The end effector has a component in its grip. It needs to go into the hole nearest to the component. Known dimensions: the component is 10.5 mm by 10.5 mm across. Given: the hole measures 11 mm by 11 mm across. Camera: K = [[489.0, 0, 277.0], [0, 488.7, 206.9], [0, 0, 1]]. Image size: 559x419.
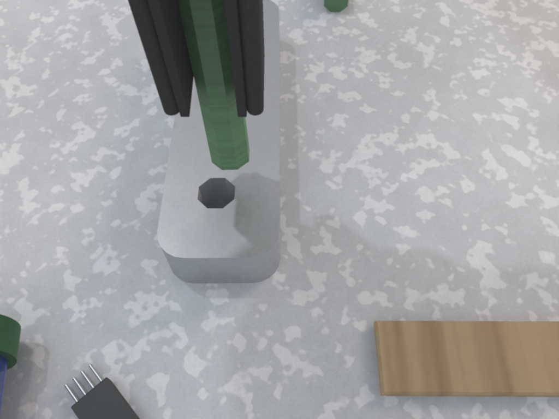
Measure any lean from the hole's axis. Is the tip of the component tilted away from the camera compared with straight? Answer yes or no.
no
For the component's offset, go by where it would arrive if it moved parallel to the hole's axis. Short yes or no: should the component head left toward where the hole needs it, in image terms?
Yes
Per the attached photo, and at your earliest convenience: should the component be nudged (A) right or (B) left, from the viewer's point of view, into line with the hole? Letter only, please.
B
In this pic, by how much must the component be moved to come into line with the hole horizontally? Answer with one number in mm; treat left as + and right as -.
+6.1 mm
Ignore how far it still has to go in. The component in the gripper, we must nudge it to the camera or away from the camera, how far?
To the camera, 3.4 mm.
